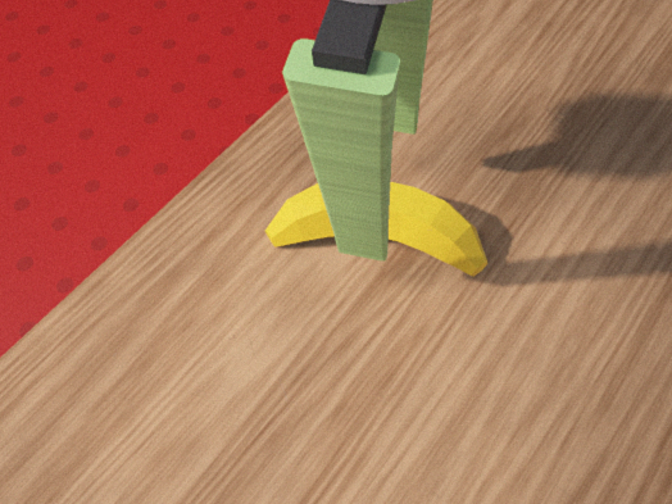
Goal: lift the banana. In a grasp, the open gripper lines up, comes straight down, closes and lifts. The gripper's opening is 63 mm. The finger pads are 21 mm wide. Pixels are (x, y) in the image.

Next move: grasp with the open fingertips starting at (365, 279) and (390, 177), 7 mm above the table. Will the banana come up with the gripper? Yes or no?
Yes
